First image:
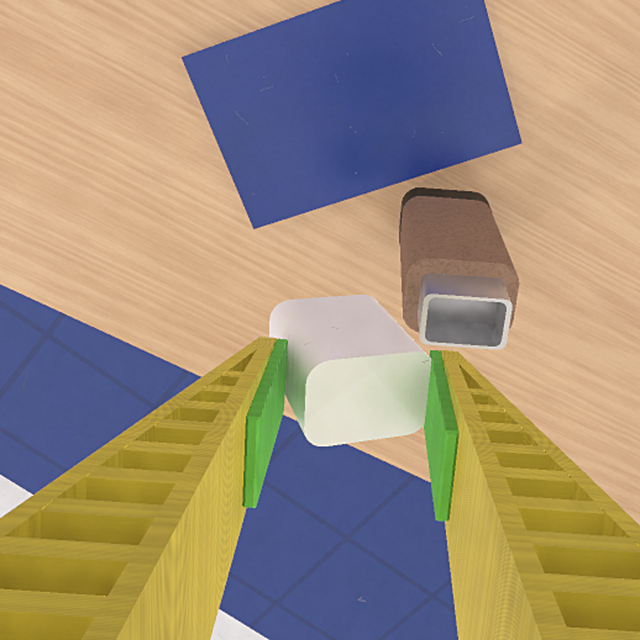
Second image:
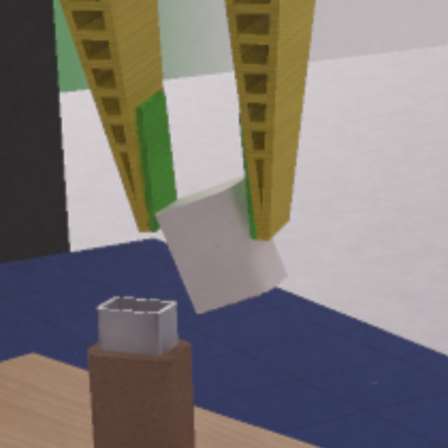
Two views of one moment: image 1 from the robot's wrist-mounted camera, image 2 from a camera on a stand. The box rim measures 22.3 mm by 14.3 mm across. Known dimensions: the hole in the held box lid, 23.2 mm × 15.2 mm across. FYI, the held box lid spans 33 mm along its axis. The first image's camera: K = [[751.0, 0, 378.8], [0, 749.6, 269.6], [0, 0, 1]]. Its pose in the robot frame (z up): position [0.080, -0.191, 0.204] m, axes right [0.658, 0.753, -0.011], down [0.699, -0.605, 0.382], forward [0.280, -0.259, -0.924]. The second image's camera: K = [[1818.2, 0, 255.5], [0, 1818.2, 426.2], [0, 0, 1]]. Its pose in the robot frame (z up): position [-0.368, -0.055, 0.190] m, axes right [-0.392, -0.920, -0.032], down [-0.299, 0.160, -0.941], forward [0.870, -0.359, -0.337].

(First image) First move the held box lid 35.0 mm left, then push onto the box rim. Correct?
Not yet. That move goes the wrong way. Swing the held box lid's rear end 21° left, pivoting on its leading end. Shift the held box lid 35.0 mm right. Then slide it straight on.
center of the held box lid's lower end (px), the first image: (324, 334)
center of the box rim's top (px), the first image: (465, 322)
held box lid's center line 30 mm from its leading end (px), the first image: (365, 391)
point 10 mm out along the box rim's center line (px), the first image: (469, 340)
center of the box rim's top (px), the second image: (136, 305)
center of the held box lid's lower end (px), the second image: (242, 294)
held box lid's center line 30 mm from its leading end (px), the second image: (204, 204)
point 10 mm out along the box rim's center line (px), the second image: (135, 274)
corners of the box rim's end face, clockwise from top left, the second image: (94, 308), (115, 296), (178, 301), (159, 314)
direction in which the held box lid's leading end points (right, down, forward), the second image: [0.38, 0.90, 0.23]
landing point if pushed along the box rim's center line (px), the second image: (242, 310)
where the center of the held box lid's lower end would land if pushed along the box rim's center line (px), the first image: (326, 324)
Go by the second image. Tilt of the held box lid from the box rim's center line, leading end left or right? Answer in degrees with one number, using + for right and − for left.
20
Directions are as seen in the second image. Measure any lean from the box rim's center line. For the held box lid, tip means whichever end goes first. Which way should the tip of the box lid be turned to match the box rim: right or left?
Left
